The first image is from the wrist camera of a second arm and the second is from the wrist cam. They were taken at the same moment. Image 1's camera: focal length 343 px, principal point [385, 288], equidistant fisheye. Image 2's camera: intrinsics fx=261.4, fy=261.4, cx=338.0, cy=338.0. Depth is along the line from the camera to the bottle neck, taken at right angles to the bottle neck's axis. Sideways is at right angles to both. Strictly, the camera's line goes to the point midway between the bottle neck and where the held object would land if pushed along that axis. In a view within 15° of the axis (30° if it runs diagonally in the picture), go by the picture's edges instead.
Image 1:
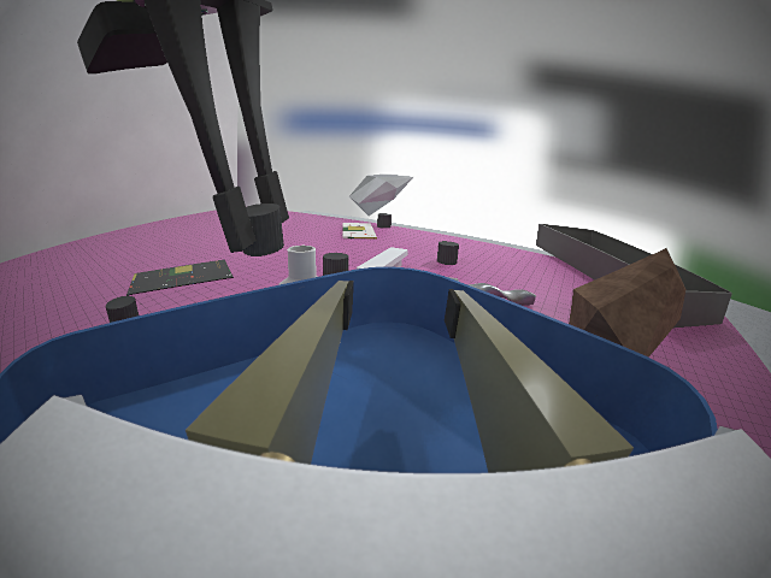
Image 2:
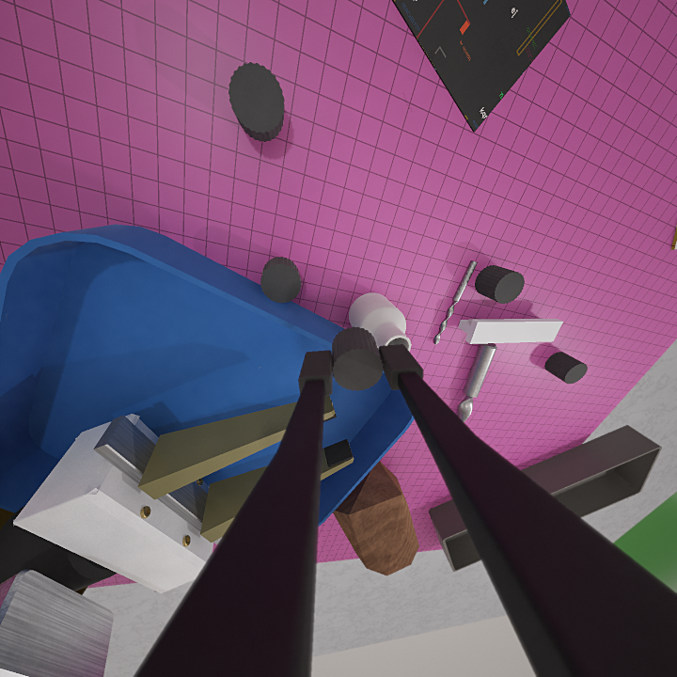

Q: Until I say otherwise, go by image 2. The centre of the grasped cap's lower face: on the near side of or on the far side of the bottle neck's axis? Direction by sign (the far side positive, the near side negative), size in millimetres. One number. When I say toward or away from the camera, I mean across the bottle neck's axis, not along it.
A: -18
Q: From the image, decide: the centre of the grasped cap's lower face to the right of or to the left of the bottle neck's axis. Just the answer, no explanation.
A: Left
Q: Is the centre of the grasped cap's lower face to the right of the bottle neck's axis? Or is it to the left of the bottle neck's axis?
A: Left
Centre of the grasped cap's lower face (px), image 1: [263, 247]
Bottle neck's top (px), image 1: [301, 248]
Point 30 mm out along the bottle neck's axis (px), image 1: [301, 187]
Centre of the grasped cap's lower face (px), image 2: [353, 346]
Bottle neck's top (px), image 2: [397, 348]
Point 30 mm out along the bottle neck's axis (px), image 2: [428, 388]
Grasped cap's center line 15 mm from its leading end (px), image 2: [357, 366]
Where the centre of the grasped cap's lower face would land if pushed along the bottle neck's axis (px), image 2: [350, 340]
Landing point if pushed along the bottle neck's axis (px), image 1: [263, 258]
